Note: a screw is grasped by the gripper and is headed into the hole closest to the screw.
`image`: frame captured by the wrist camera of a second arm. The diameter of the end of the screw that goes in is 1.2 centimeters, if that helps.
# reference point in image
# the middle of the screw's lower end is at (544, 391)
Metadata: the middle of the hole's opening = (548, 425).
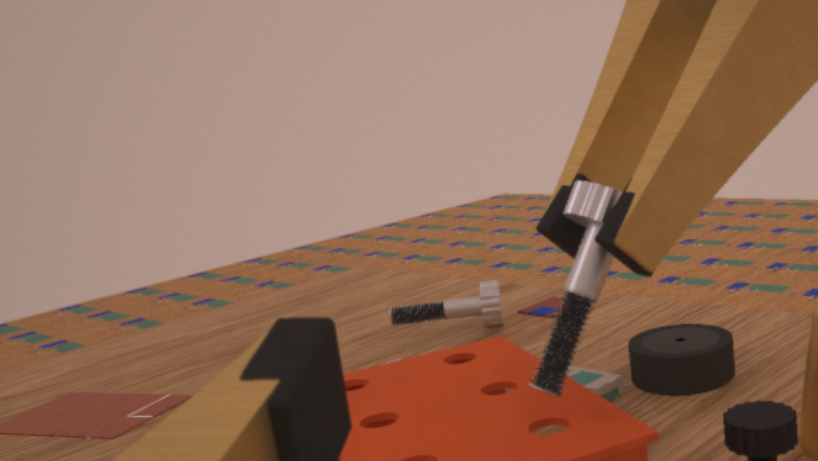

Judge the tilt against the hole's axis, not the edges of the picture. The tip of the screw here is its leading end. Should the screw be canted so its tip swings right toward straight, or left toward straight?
Right
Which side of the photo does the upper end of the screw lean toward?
The right.
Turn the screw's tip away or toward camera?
away
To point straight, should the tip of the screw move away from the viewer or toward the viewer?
away
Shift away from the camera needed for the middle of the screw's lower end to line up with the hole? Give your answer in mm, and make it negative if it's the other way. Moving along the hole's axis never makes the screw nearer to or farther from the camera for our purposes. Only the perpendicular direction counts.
0.0
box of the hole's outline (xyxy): [528, 417, 569, 434]
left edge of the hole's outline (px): (528, 428)
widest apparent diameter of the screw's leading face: 36 px
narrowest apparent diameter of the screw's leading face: 2 px
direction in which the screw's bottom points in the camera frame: [-0.35, 0.94, -0.06]
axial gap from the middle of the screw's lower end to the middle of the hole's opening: 11.8 mm
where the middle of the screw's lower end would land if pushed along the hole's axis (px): (549, 425)
